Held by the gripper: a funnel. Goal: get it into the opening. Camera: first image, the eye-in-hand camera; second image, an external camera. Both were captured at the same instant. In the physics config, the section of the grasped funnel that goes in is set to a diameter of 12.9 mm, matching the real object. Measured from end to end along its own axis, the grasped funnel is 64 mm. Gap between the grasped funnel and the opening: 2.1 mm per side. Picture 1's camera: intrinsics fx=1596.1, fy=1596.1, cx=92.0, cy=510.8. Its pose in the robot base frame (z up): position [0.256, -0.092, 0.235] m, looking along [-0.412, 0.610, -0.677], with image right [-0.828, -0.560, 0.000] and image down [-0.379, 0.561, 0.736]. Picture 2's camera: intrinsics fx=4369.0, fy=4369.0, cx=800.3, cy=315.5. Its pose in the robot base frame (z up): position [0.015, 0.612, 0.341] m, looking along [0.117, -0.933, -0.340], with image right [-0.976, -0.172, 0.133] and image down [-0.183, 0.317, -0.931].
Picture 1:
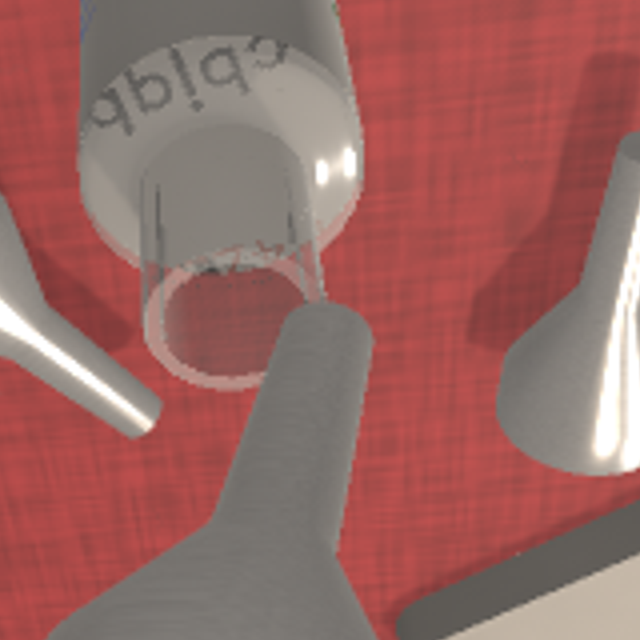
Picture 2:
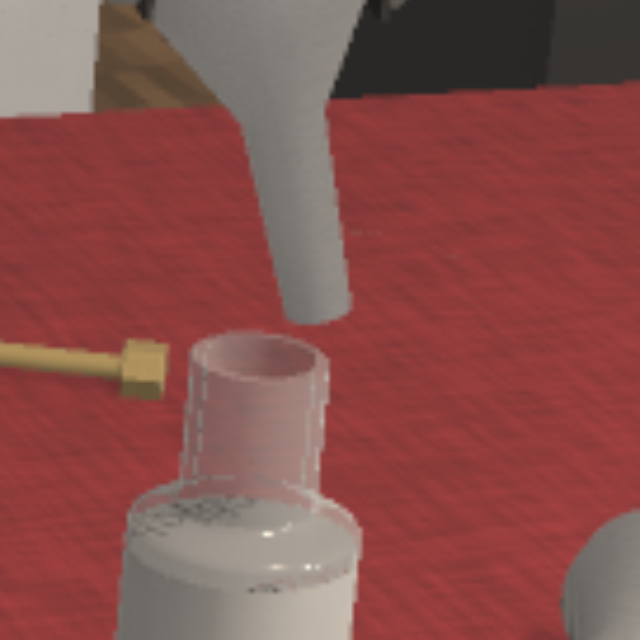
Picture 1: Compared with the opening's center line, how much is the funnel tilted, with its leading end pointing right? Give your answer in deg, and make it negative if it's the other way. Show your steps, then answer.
Leading end at (327,338)
30 mm back along its center line: (275,529)
If it were straight, that would be at (357,539)
The difference has a component of 80.1 px left
At about 10.2 px/mm, that's 80.1 / 10.2 = 7.9 mm
Its tail end leans asin(7.9 / 30) = 15° that way, so its leading end points right
Answer: 15
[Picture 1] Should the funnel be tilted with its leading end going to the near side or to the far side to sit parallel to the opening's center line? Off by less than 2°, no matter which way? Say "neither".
Near side
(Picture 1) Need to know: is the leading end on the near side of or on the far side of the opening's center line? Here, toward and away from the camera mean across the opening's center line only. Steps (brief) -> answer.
Picture 1: leading end at (327,338), opening at (235,322)
Picture 2: leading end at (318,309), opening at (261,357)
Let g be the gap along the axis, d the offset away from picture 1's camera, and s the offset to the right in picture 1
s ≈ 10.1 mm
In picture 1 it looks 2.8 mm out along the axis: 0.65 g + 0.76 d - 0.03 s = 2.8
In picture 2 it looks 8.2 mm out along the axis: 0.93 g - 0.32 d + 0.18 s = 8.2
Solving: g = 6.4 mm, d = -1.4 mm
Answer: Near side
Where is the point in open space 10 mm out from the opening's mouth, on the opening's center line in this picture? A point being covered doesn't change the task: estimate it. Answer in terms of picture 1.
(240,381)
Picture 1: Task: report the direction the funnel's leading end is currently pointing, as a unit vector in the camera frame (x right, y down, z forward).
[0.27, -0.70, 0.66]
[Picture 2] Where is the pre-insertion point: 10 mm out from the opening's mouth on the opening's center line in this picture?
(266,297)
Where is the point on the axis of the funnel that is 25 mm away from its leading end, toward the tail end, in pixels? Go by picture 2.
(291,163)
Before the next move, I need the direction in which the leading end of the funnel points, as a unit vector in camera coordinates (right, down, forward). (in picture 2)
[0.12, 0.89, 0.43]
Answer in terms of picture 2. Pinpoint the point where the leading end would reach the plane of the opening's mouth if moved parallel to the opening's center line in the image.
(314,348)
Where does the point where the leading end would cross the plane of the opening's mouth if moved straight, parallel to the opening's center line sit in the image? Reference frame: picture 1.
(321,301)
